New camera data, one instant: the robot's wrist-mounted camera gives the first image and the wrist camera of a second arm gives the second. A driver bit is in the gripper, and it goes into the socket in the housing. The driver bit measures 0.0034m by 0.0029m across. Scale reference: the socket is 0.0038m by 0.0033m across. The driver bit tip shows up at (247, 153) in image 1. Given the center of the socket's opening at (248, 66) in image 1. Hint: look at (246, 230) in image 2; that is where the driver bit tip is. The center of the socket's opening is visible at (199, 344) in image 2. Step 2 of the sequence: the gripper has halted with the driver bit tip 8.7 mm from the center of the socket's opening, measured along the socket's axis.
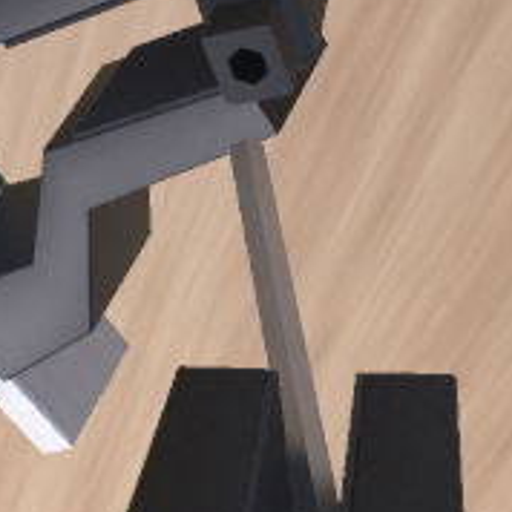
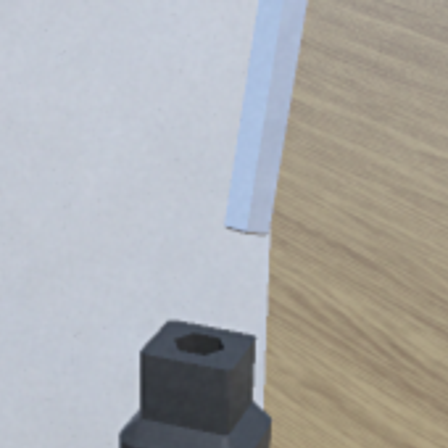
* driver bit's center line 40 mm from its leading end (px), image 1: (311, 484)
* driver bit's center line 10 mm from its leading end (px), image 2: (271, 70)
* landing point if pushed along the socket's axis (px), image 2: (240, 351)
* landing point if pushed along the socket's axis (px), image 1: (260, 96)
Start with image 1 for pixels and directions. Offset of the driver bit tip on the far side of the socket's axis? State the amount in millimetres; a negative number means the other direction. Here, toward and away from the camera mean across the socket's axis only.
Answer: 3
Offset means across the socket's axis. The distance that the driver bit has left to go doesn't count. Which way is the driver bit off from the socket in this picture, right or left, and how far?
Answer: Right, 2 mm
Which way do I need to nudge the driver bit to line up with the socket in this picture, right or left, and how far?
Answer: Left, 2 mm
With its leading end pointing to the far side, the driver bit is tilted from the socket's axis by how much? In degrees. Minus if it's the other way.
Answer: 5
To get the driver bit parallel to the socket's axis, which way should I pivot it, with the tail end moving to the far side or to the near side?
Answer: far side
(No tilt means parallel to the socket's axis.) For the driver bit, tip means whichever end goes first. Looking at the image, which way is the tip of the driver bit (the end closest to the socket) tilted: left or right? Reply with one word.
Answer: left
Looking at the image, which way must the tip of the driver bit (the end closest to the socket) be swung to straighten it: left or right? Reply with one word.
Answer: right
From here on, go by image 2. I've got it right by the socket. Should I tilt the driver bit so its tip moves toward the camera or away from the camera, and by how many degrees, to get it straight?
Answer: Tip away from the camera, 12°
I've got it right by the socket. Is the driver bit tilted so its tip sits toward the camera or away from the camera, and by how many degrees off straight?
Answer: Tip toward the camera, 12°
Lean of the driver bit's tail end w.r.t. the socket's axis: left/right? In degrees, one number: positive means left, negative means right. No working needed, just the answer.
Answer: -7
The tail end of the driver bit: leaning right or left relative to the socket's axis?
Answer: right
